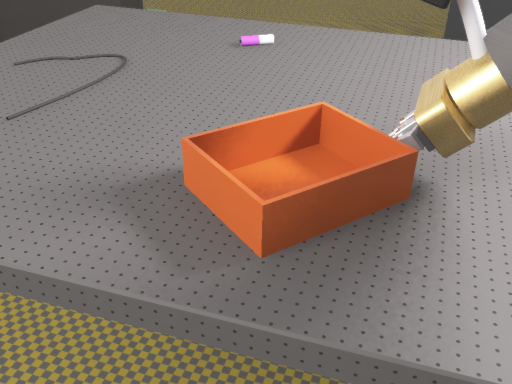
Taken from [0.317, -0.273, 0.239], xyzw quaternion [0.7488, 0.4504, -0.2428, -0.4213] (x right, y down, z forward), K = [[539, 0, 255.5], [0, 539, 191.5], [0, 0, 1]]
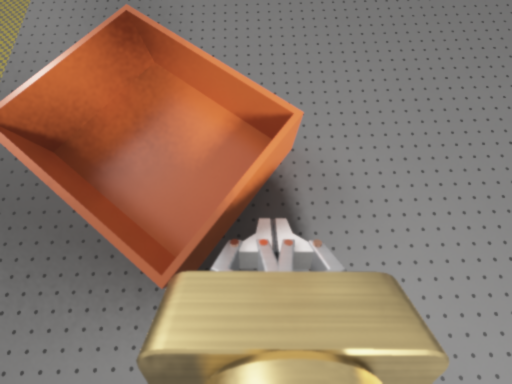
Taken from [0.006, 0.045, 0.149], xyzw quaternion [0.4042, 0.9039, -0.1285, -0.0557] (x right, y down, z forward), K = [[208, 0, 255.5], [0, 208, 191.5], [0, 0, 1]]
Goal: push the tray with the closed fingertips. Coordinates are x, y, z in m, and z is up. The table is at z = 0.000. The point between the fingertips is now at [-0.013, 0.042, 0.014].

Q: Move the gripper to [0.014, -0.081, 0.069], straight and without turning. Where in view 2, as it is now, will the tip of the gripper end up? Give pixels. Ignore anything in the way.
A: [45, 80]

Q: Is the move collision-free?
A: No
